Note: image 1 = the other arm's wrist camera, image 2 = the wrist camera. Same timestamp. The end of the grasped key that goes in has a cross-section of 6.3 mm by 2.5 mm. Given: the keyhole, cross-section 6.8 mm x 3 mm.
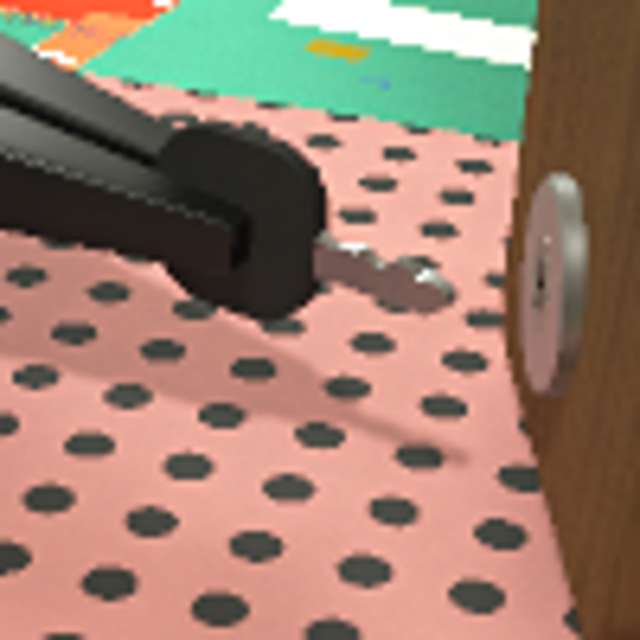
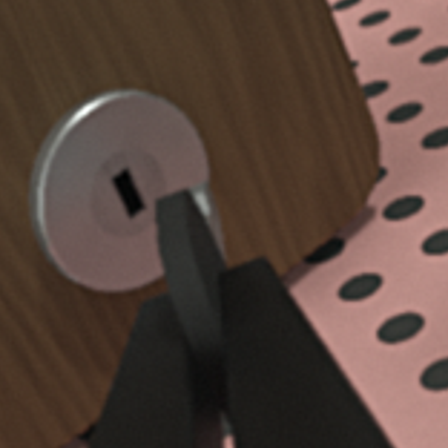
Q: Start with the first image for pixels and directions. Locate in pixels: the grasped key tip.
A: (452, 298)
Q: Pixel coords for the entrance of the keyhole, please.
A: (540, 286)
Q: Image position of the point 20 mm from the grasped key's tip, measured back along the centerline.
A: (317, 250)
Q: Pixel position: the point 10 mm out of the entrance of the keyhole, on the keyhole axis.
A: (462, 283)
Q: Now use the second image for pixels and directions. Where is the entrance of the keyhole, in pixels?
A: (128, 193)
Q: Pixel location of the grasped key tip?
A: (200, 190)
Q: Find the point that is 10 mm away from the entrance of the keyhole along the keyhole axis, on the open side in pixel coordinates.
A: (169, 206)
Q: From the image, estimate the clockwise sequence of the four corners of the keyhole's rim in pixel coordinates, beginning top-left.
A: (110, 178), (127, 166), (146, 207), (129, 219)
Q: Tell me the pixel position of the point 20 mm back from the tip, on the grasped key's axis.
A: (208, 260)
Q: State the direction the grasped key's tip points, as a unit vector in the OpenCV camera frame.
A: [0.09, -0.41, 0.91]
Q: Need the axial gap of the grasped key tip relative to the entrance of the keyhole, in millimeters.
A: 11.8 mm
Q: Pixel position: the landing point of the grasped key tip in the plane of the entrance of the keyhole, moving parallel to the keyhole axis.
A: (151, 176)
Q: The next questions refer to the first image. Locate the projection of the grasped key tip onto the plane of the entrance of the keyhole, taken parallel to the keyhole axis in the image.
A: (545, 301)
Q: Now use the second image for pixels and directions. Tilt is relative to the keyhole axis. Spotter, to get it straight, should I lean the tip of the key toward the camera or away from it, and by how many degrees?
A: Toward the camera, 26.3°
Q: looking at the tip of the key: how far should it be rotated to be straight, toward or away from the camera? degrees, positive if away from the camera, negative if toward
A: -26.3°
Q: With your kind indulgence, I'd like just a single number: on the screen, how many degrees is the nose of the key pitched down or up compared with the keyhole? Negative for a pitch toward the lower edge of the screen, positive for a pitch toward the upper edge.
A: +23.0°
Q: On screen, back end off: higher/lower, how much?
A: Lower, 23.0°
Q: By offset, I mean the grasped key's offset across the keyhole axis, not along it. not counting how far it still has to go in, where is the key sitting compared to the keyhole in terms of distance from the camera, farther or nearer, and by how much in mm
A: farther, 2.8 mm
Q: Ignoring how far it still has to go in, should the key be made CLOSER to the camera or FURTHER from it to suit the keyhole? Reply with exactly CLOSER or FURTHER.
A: CLOSER
